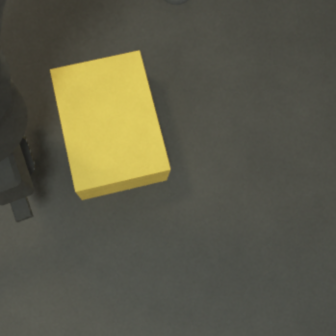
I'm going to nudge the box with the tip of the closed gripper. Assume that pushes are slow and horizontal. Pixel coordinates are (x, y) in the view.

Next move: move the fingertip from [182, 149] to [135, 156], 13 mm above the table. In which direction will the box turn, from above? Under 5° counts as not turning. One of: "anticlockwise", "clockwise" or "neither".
clockwise
